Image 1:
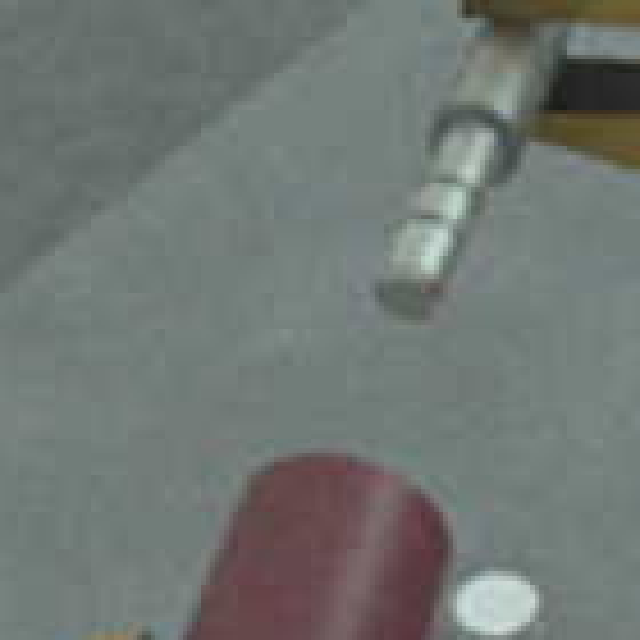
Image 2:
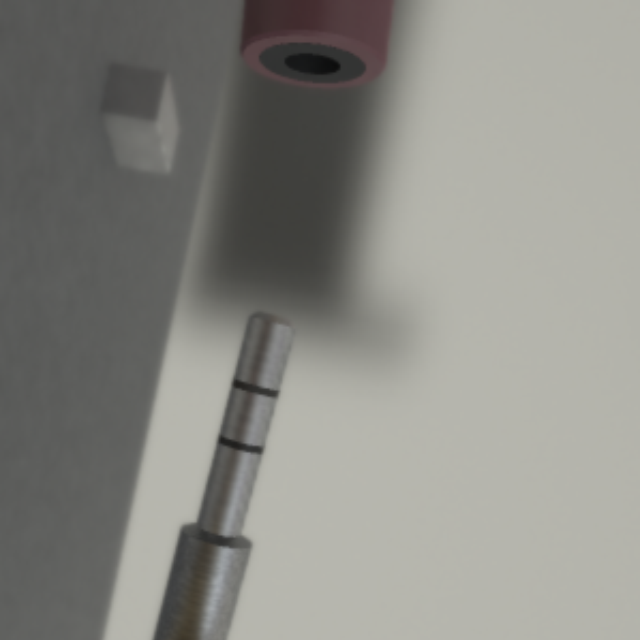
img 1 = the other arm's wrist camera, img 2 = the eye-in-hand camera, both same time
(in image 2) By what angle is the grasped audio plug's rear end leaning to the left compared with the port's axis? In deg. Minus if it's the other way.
8.8
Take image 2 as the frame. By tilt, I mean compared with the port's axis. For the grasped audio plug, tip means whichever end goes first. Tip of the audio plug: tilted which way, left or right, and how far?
8.8° to the right
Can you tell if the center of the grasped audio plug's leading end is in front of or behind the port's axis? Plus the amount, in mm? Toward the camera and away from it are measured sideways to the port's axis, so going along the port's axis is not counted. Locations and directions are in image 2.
2.4 mm behind
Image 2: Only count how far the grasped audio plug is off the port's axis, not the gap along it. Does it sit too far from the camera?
Yes.
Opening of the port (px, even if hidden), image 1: (346, 526)
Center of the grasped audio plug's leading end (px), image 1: (405, 297)
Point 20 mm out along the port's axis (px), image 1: (405, 353)
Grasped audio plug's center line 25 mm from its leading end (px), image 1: (463, 169)
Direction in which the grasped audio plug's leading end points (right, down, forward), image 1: [-0.25, 0.56, -0.79]
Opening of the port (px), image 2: (312, 64)
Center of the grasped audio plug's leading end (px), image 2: (274, 315)
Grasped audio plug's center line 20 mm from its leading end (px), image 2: (235, 465)
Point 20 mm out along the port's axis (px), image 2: (293, 240)
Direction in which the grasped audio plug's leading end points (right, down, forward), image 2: [0.26, -0.94, -0.21]
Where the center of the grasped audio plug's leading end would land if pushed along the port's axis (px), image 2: (300, 69)
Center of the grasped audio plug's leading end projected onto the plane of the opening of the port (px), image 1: (321, 536)
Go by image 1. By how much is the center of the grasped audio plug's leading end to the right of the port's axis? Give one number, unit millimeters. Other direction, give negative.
-1.6
